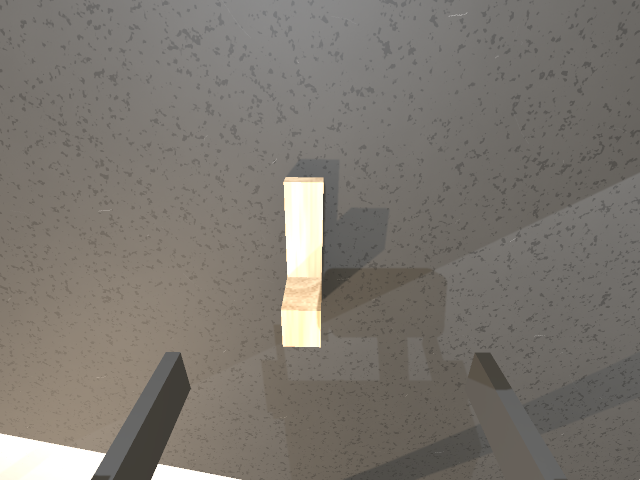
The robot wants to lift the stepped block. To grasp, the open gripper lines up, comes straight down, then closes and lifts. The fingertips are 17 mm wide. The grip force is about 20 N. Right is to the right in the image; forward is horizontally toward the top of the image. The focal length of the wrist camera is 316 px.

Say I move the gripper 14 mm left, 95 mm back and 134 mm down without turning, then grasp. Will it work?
Yes.

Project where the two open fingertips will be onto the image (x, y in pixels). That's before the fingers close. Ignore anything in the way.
(253, 319) and (364, 319)
